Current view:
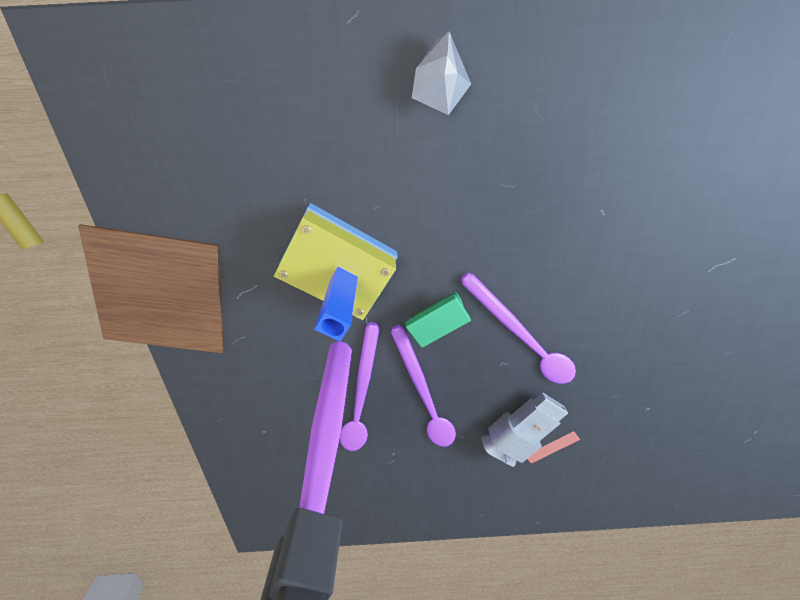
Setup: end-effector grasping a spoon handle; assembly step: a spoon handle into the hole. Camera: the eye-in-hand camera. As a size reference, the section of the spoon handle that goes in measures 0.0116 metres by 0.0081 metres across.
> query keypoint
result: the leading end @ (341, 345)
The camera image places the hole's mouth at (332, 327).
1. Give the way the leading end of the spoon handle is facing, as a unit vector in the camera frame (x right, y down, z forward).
[-0.03, -0.47, 0.88]
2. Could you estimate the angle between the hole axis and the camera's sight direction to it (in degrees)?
33
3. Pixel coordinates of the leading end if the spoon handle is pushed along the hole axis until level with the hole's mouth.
(343, 332)
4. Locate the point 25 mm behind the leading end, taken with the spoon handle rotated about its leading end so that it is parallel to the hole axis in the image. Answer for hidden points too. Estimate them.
(335, 376)
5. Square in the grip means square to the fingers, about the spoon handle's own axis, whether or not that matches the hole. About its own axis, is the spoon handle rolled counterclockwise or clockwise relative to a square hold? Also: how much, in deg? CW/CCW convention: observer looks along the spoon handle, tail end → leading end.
0 degrees
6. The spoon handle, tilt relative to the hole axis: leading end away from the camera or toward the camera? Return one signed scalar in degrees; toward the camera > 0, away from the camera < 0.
0
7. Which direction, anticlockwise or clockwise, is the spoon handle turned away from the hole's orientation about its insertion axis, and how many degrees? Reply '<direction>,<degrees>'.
anticlockwise,7
